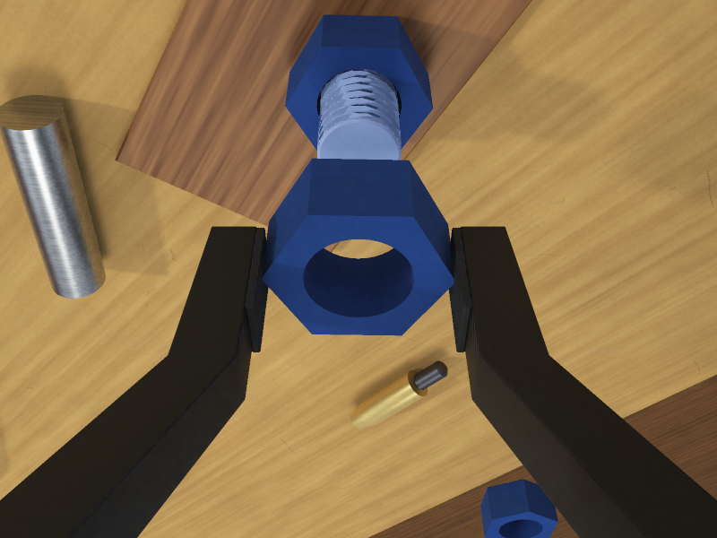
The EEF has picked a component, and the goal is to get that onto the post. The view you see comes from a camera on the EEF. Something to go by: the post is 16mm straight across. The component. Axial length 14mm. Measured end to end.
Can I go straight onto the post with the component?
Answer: Yes. It's lined up and straight, so slide it straight on.
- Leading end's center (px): [358, 221]
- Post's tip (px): [359, 156]
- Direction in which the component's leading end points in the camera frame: [0.00, -0.70, 0.71]
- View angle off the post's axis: 36°
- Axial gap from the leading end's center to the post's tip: 0.018 m
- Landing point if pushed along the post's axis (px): [358, 156]
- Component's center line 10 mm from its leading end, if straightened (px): [358, 263]
